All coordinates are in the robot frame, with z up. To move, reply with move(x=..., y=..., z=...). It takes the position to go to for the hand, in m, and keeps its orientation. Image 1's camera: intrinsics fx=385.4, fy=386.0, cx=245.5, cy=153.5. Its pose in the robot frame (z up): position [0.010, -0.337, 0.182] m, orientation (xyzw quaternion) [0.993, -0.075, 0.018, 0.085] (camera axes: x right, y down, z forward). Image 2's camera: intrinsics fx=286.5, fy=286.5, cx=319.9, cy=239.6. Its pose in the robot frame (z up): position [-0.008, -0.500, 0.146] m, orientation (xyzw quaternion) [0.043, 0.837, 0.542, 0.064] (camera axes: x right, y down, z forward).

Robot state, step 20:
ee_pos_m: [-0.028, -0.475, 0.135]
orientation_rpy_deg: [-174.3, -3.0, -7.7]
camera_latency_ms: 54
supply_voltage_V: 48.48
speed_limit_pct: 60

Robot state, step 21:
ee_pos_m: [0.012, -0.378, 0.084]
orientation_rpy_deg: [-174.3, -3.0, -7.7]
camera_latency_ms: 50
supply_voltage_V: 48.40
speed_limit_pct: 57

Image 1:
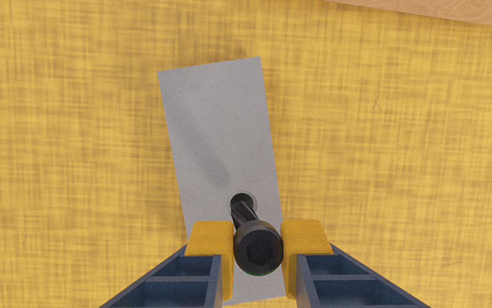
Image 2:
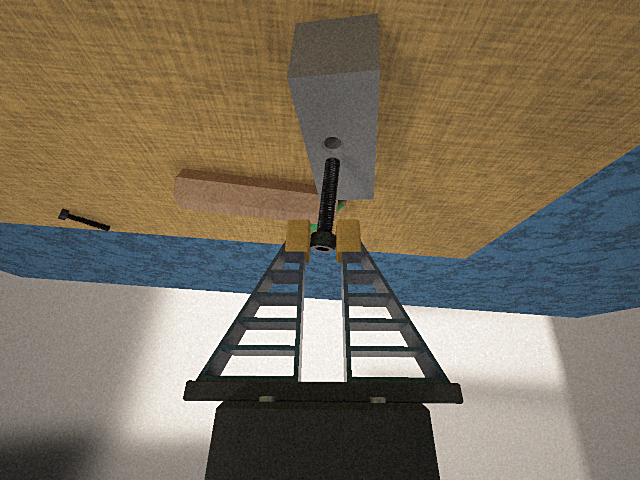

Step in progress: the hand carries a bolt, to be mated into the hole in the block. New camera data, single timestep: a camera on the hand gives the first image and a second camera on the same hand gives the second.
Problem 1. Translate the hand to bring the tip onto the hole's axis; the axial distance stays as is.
move(x=0.012, y=-0.379, z=0.084)
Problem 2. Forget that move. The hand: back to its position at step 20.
move(x=-0.028, y=-0.475, z=0.135)
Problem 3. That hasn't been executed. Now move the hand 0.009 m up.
move(x=0.012, y=-0.378, z=0.093)
